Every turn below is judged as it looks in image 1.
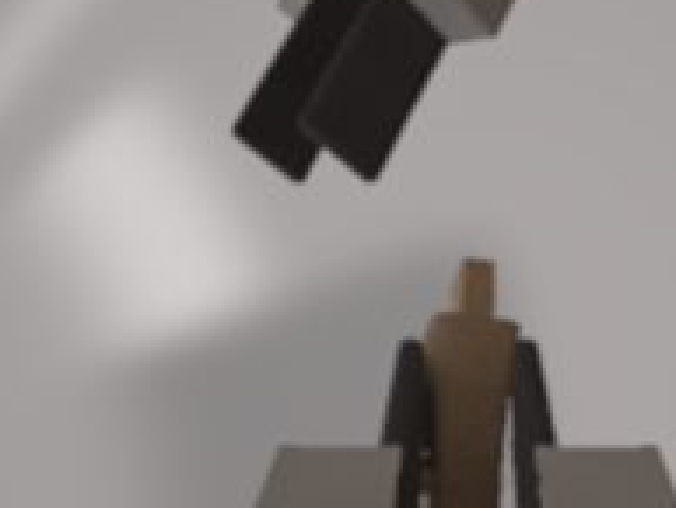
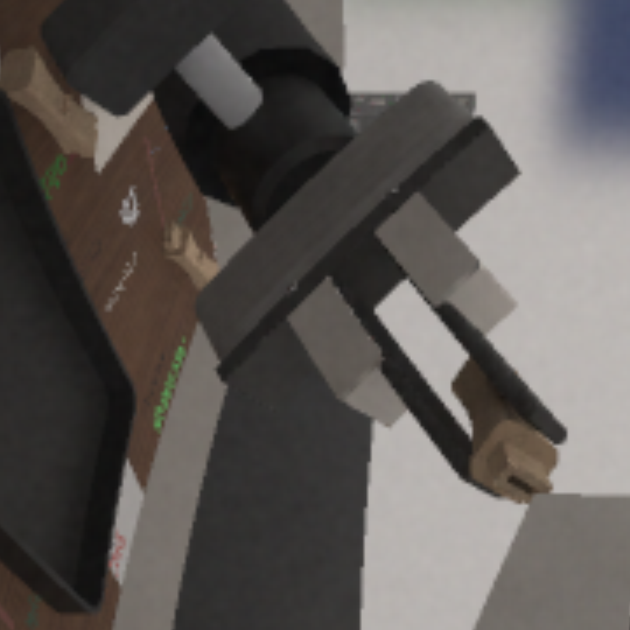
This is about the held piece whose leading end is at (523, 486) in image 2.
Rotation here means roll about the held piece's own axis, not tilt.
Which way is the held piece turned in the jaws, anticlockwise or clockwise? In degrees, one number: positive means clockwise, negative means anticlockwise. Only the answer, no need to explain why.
12
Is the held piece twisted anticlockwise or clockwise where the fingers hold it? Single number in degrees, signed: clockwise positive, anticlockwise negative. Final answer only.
12
